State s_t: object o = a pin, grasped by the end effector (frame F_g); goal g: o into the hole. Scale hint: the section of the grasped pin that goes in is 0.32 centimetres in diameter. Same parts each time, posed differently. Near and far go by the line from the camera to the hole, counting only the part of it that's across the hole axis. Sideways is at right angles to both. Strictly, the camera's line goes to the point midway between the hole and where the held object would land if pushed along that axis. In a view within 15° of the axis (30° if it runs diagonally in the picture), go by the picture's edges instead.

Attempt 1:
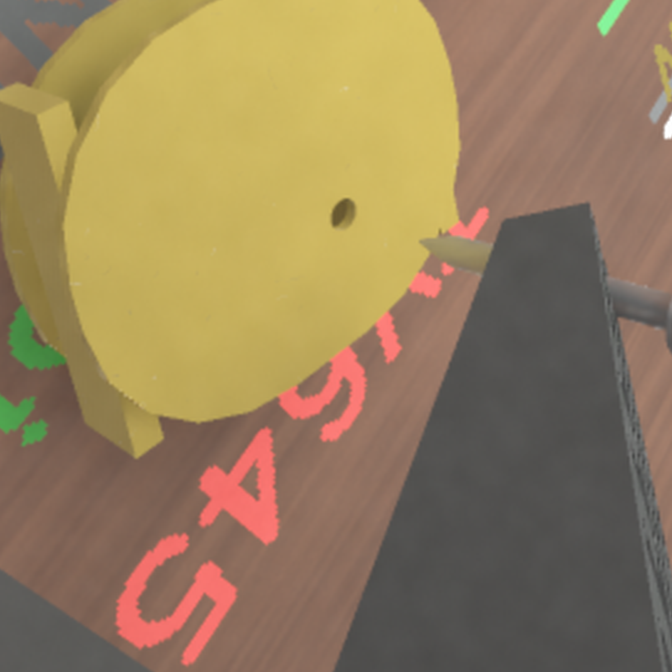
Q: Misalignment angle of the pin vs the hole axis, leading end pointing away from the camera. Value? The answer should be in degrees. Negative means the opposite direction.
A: -3
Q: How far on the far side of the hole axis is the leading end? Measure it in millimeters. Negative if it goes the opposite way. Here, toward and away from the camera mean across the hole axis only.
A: +1.4
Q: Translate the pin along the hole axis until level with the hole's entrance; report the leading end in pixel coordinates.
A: (352, 216)

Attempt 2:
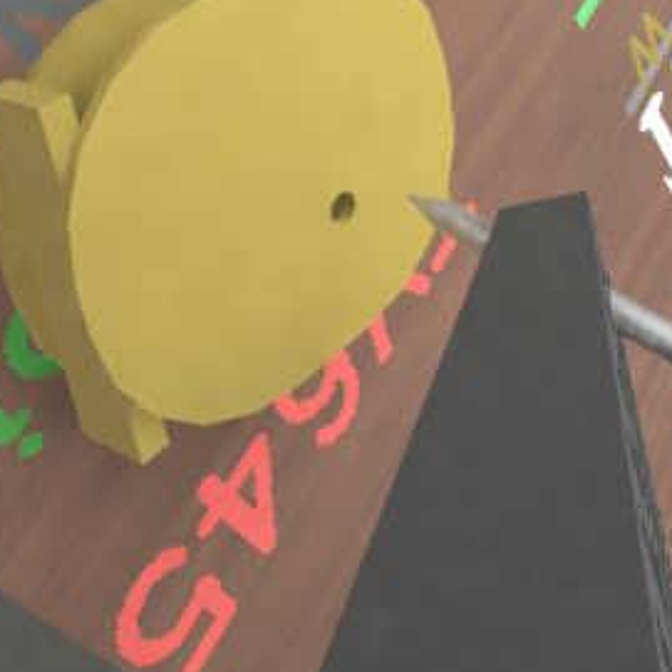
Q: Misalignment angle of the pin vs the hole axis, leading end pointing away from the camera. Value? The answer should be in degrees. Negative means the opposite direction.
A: -17
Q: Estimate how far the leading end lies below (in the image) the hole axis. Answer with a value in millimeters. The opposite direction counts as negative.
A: -2.9
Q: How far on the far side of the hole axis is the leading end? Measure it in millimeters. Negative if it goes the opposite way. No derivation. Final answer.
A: -2.1
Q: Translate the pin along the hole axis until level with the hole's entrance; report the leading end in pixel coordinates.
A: (338, 177)

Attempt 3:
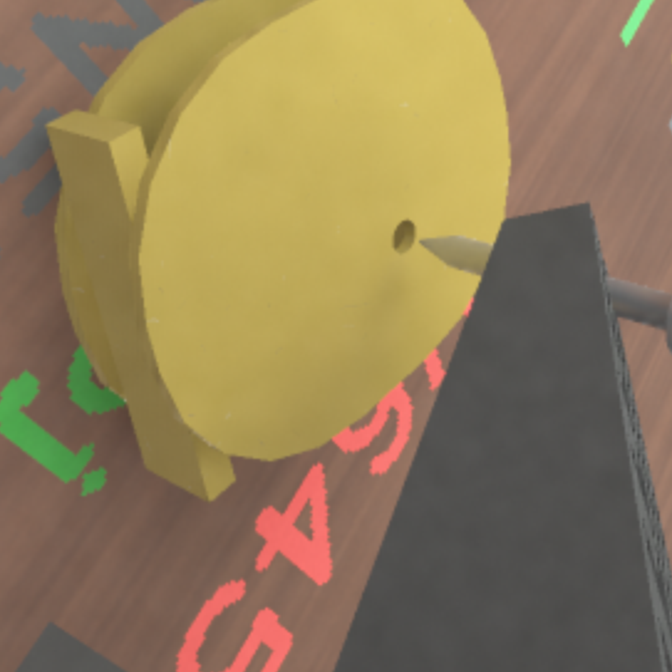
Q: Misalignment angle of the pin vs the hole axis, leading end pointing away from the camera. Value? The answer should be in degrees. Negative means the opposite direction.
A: 0
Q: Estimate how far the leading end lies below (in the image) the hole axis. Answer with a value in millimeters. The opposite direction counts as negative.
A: 0.0
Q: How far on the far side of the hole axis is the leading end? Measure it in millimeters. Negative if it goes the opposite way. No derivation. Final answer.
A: 0.0
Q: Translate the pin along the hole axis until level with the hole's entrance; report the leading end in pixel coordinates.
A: (404, 236)

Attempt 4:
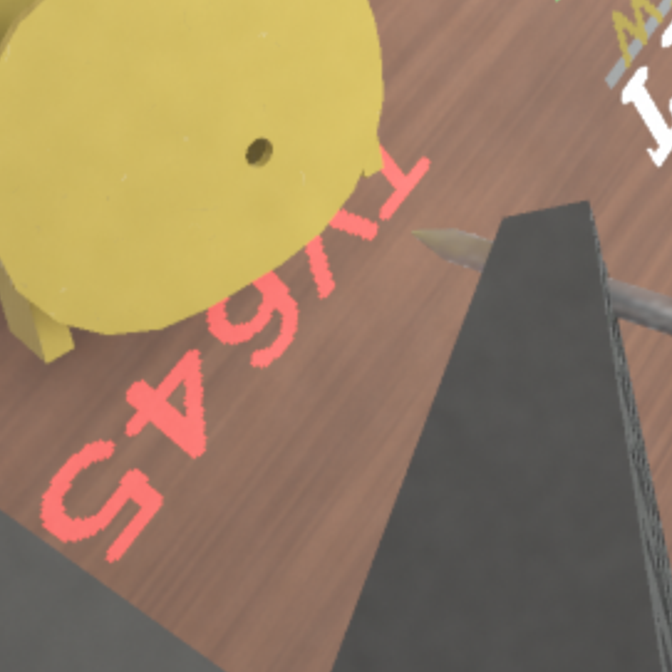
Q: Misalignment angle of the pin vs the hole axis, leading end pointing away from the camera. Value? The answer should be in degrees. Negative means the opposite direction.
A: -11
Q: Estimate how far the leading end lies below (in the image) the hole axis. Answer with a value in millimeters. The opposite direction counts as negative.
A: +0.7
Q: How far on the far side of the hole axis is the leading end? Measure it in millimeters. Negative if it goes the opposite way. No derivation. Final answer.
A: +3.4
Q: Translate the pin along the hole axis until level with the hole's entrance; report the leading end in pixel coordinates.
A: (277, 168)

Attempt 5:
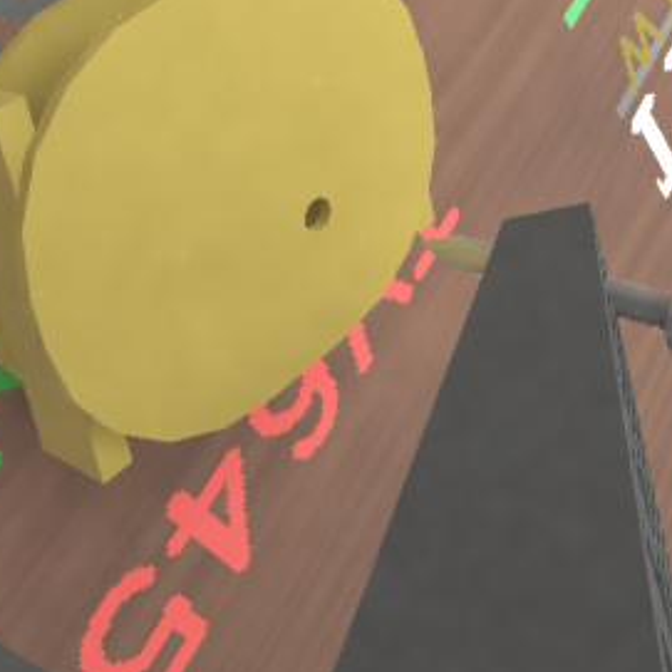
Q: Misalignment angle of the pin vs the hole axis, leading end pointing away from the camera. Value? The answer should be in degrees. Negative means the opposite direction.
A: 0
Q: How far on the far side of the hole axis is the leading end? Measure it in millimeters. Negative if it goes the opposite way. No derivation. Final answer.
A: +7.9
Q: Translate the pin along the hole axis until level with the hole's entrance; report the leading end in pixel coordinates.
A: (368, 226)

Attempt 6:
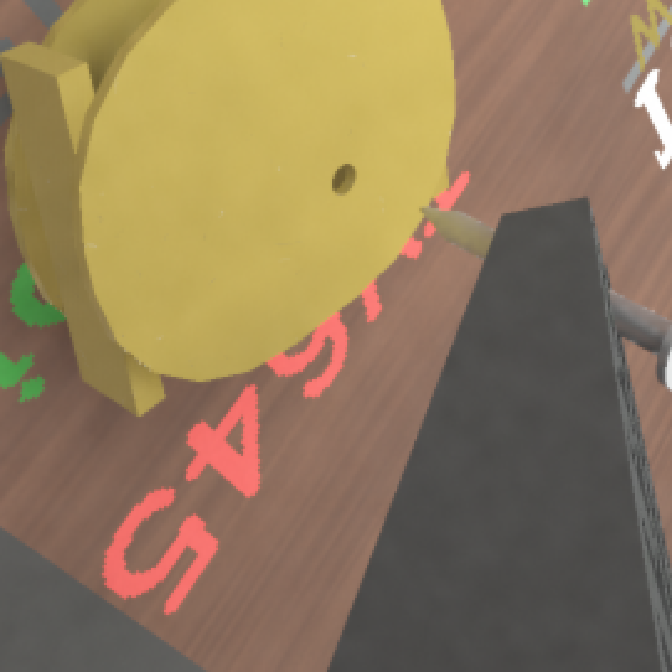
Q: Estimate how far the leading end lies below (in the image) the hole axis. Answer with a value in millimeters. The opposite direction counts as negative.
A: -0.1
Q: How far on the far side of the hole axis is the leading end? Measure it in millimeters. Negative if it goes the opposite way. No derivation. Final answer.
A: +0.1
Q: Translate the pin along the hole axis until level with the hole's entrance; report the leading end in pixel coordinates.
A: (344, 179)

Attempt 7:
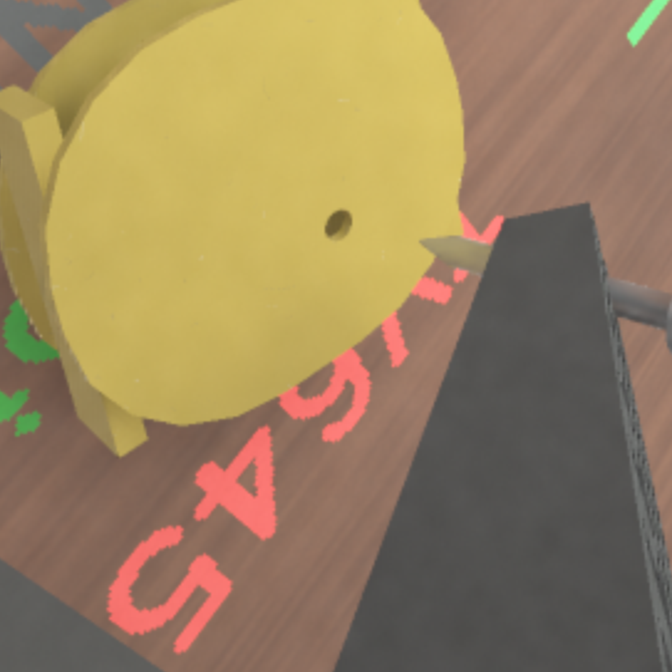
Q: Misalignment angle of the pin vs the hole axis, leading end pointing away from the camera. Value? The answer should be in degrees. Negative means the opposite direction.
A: -5
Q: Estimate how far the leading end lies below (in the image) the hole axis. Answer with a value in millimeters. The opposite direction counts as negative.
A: -2.4
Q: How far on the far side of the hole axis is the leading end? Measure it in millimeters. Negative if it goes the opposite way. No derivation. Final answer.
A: +1.5
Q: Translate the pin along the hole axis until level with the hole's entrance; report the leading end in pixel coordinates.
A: (358, 210)
